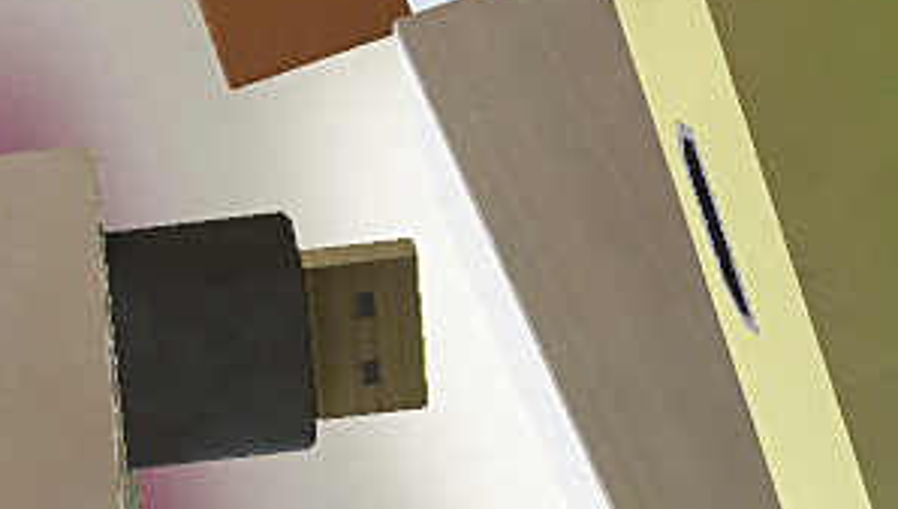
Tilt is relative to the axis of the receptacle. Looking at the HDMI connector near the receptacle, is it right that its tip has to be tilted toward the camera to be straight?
Yes

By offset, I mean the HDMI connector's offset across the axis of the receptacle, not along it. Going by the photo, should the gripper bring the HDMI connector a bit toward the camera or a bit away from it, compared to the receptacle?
A bit toward the camera, 3 mm.

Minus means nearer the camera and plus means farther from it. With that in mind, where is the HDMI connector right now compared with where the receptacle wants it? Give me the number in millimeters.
+3 mm

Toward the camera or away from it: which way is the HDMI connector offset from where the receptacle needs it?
Away

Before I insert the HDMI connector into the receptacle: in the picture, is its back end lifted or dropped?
Lifted
